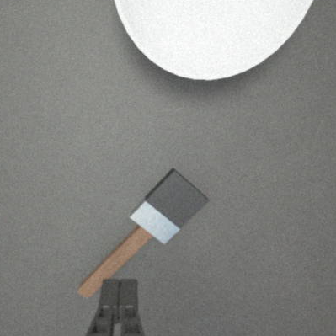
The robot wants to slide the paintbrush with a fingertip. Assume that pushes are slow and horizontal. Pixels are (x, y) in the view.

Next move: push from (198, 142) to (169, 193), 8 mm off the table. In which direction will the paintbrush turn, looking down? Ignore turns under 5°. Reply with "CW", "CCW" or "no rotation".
no rotation

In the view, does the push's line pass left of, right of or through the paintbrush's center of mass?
Through it

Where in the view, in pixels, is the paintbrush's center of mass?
(145, 230)

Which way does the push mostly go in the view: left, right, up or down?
down
